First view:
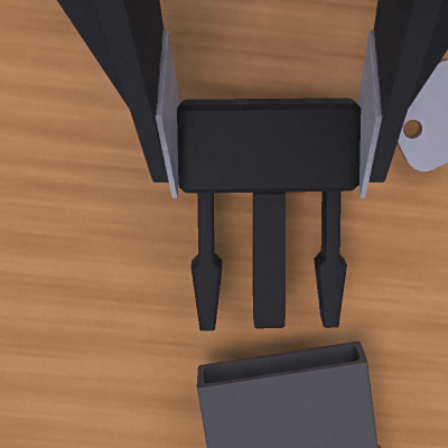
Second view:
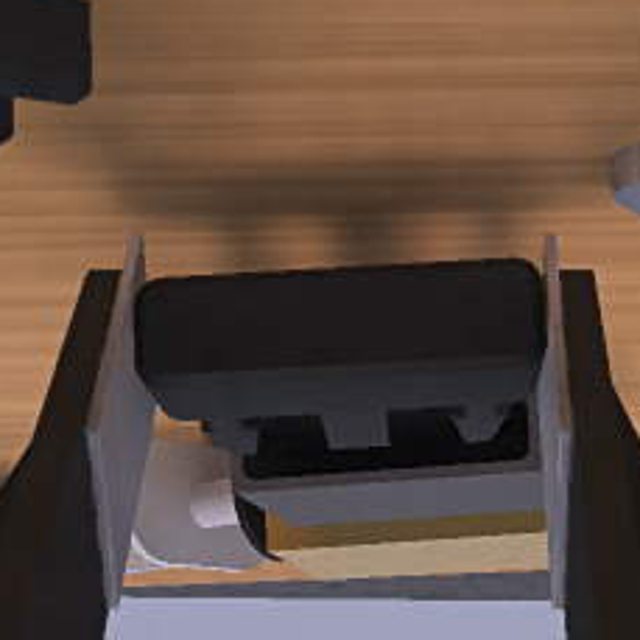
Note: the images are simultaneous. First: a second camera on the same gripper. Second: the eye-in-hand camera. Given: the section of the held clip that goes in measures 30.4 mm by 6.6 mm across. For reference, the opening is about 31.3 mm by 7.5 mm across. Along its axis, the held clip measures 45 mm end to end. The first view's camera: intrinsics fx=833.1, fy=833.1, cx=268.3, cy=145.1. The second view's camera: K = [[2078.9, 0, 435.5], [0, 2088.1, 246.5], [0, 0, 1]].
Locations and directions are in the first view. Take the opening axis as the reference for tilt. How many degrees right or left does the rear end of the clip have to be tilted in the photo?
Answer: 8° left.
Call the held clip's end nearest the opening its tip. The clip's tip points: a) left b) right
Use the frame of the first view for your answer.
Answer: a
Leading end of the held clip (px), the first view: [268, 322]
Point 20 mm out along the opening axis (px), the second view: [351, 402]
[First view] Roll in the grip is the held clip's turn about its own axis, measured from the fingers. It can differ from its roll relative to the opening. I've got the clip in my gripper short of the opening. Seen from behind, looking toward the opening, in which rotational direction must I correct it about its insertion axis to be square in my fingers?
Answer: Clockwise
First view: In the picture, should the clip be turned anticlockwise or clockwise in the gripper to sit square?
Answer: clockwise
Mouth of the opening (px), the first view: [280, 363]
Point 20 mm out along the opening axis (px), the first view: [267, 270]
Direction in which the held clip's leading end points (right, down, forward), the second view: [0.00, 0.26, 0.97]
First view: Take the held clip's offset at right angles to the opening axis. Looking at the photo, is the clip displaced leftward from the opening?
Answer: Yes
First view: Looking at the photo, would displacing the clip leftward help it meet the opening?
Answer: No
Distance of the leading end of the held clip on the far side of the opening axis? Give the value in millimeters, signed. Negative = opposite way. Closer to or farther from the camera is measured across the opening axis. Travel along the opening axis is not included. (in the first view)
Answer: 0.6
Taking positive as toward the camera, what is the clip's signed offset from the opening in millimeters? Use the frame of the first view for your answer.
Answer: -0.6 mm
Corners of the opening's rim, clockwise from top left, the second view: [240, 412], [526, 390], [531, 459], [242, 481]
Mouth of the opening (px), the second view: [384, 435]
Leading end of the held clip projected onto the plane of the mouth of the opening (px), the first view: [274, 363]
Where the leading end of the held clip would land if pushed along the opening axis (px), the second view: [372, 430]
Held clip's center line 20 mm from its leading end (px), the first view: [268, 226]
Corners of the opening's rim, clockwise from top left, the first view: [204, 367], [354, 344], [360, 360], [203, 384]
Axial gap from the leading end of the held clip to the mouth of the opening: 8.8 mm
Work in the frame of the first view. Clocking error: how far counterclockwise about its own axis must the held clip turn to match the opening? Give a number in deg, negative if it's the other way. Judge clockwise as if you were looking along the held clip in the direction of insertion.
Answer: 0
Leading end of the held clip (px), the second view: [358, 416]
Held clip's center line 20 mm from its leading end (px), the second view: [351, 378]
